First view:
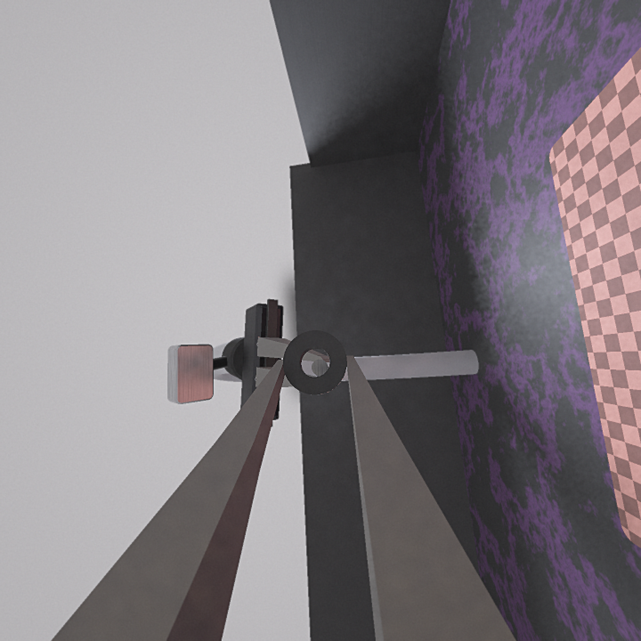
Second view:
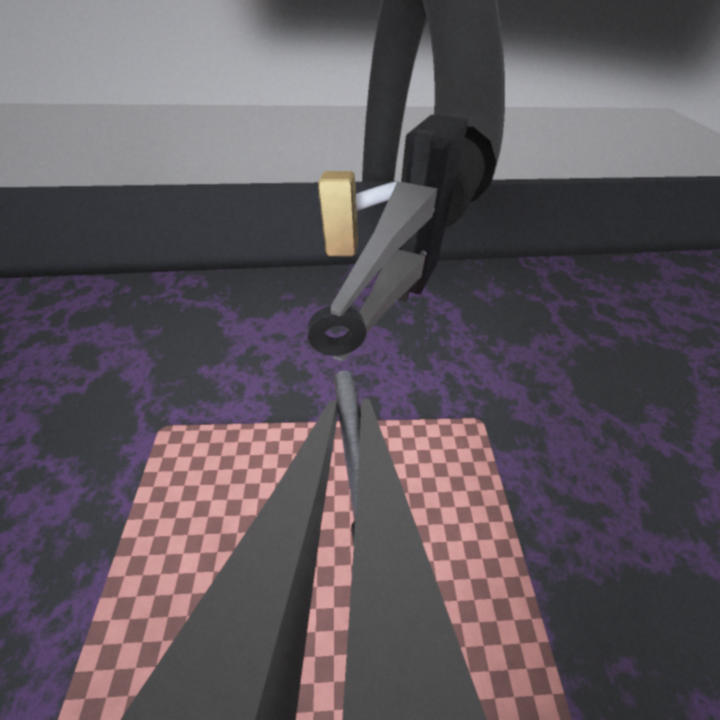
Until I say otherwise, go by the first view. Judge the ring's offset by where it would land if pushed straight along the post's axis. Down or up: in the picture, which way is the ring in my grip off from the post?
down
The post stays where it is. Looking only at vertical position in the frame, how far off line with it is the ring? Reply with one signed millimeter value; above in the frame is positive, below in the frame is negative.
-0.7 mm
